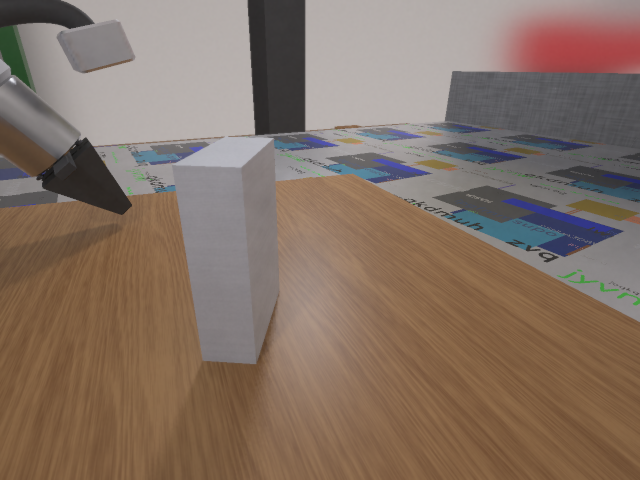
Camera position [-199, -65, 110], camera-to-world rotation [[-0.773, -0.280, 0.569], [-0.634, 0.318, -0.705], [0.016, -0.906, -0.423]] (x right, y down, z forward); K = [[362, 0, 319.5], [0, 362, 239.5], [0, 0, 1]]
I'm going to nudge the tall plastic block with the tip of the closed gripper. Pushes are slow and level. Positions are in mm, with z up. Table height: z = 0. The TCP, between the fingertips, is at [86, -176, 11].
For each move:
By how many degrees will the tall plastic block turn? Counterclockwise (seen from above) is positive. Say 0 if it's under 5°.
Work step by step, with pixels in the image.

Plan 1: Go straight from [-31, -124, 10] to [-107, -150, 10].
Center of mass: [239, 244]
Path: [129, 290] to [275, 329]
Looking along the push, its line passes 12 mm right of the center of mass.
Pushing on the right turns it counterclockwise.
Answer: 51
